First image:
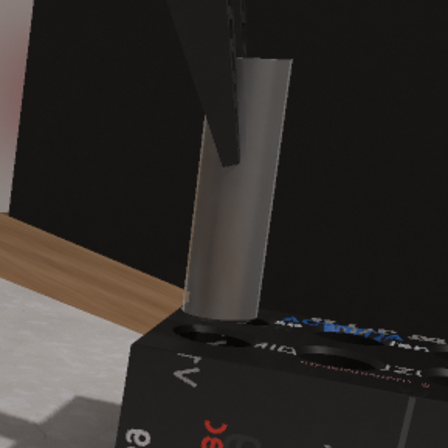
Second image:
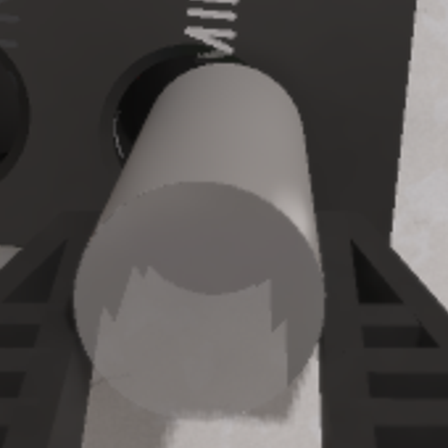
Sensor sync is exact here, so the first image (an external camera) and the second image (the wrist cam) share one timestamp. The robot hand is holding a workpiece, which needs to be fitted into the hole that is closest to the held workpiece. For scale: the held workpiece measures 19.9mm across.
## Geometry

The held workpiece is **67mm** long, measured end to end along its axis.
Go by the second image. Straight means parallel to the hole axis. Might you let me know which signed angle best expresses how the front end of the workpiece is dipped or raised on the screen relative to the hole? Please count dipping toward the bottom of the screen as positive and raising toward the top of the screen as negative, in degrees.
-3°

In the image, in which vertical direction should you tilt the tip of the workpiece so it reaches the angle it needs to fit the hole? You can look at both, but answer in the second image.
Down

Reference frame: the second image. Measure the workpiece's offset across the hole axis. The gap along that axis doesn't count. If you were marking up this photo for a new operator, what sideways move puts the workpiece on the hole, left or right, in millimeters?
Left, 5 mm

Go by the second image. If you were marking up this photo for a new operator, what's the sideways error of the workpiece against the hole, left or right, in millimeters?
Right, 5 mm

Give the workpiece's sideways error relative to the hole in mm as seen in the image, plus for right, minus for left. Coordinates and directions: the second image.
+5 mm
